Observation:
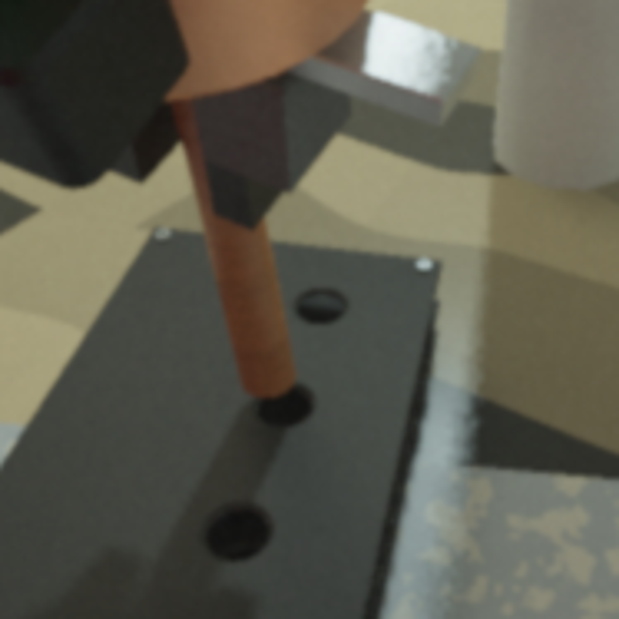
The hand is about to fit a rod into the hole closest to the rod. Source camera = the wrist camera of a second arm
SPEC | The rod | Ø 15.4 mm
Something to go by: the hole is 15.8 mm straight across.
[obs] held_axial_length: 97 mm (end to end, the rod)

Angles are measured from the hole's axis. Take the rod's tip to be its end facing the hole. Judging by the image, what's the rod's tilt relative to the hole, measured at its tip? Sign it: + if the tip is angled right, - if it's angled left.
4°

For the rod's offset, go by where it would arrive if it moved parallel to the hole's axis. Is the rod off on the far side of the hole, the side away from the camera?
Yes

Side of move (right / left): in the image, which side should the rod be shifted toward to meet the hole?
Right

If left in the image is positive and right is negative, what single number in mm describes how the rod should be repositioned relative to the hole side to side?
-3.4 mm

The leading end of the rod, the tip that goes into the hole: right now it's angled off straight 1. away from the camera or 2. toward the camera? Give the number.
2

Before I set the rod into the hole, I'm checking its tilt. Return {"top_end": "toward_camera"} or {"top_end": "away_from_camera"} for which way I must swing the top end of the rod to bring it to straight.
{"top_end": "toward_camera"}

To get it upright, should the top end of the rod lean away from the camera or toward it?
toward
